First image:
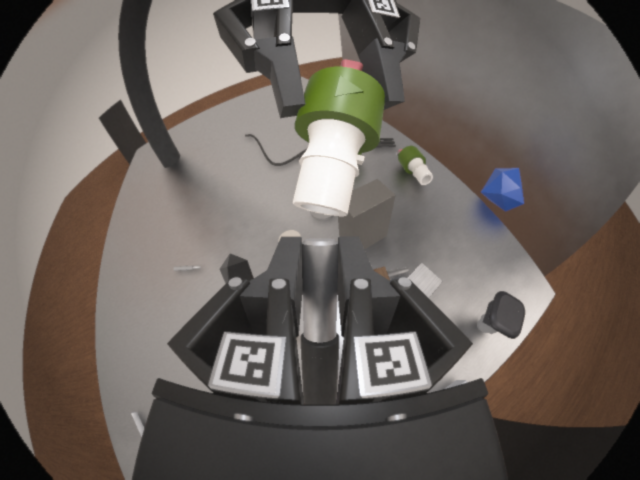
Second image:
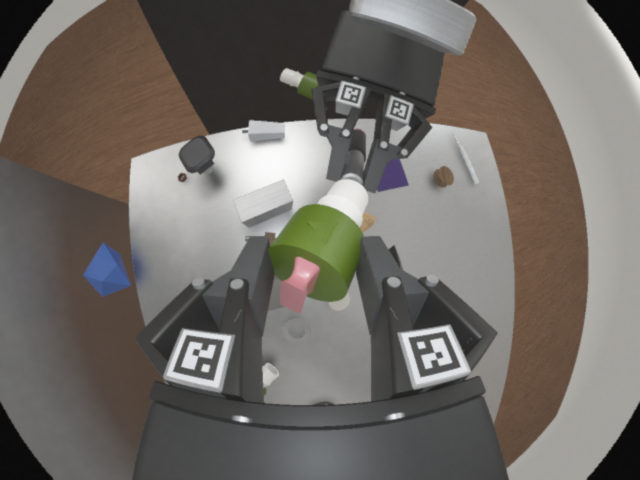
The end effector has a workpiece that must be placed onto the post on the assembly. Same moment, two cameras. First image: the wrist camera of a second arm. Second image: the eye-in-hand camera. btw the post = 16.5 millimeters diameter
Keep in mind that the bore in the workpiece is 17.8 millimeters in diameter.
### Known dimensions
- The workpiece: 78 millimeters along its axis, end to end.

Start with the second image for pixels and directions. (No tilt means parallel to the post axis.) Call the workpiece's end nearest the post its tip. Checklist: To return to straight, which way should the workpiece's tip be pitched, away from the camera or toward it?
The tip should be pitched 5° away from the camera.

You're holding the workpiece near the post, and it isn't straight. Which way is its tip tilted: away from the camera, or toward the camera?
toward

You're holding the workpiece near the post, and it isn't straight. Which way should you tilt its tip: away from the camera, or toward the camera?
away

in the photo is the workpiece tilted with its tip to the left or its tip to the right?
right

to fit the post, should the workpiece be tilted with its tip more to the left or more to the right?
left
